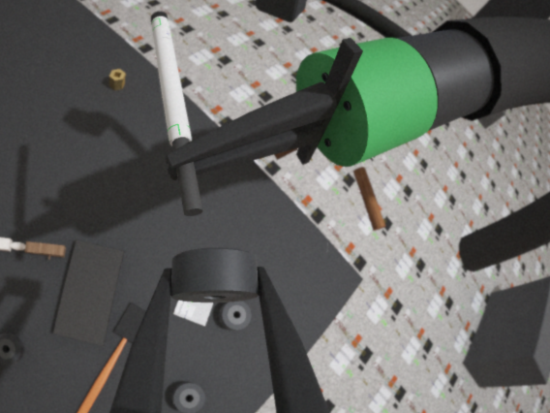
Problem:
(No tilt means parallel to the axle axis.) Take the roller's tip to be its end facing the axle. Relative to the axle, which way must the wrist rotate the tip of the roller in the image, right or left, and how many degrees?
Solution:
Left, 10 degrees

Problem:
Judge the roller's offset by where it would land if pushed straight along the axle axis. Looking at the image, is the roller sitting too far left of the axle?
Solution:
No
